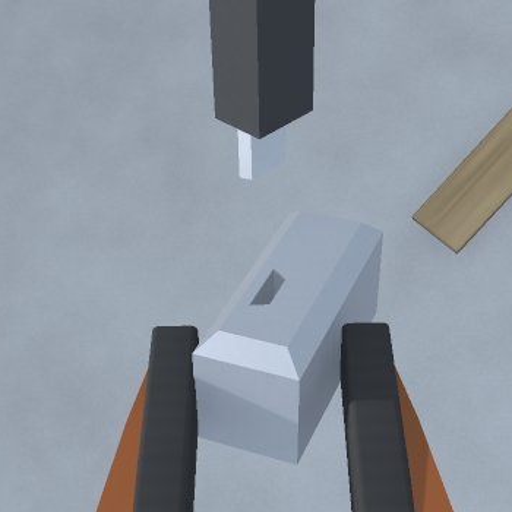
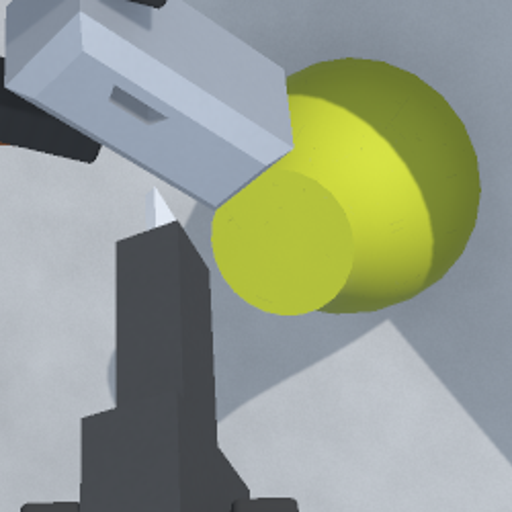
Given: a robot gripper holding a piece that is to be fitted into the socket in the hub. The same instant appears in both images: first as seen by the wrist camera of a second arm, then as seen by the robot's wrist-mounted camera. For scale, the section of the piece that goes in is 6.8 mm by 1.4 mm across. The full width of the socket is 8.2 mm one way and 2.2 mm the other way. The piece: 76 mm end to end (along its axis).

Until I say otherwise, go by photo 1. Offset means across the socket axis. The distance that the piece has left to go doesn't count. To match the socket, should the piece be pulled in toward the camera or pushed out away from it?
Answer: Pulled in

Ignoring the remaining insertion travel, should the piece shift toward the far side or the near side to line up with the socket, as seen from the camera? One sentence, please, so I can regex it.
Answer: It should shift toward the near side.

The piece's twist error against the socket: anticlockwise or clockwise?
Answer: The twist error is clockwise.

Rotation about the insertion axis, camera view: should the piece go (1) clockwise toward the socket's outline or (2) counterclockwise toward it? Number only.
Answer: 2

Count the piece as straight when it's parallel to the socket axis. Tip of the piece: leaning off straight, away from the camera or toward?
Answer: Away

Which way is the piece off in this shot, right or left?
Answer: It's off to the left.
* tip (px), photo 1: (264,168)
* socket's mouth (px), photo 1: (269,288)
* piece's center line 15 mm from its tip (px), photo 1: (262,46)
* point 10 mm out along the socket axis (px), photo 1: (270,219)
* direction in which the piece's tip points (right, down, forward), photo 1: [0.07, 0.74, 0.67]
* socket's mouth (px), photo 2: (135,107)
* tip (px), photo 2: (161,208)
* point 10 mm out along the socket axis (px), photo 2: (138,171)
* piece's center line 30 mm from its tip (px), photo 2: (167,431)
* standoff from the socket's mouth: 15.4 mm
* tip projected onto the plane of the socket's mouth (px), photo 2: (156,107)
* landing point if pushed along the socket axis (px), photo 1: (264,277)

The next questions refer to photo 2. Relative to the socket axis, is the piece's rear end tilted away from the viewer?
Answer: no
